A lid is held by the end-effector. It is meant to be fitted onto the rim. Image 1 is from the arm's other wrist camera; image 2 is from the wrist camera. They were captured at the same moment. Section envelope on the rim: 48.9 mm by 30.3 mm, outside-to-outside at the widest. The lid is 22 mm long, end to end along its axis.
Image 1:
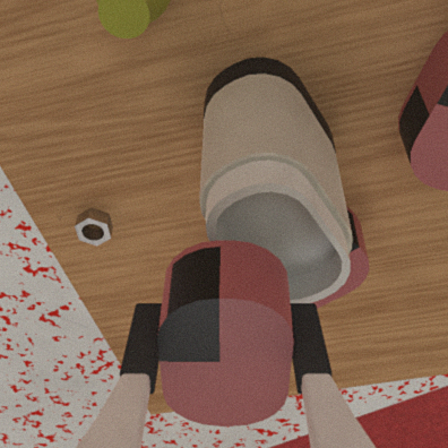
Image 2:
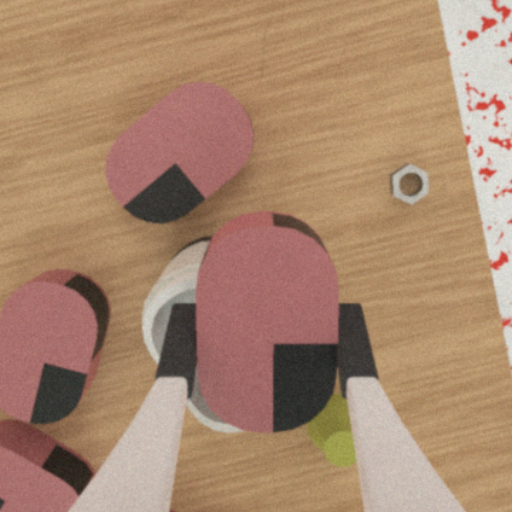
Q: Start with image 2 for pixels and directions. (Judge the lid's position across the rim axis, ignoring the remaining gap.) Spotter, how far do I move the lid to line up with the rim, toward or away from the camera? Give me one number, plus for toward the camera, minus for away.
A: -18.7 mm
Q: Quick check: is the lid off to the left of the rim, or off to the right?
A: It's off to the right.
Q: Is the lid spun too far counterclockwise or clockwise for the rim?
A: Clockwise
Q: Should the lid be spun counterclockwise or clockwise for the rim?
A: Counterclockwise
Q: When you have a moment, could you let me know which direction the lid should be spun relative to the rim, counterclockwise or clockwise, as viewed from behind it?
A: Counterclockwise
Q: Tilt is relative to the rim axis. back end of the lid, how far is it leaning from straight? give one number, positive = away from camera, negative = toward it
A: +2°
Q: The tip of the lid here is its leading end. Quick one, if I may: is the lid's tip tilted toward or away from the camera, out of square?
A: Toward
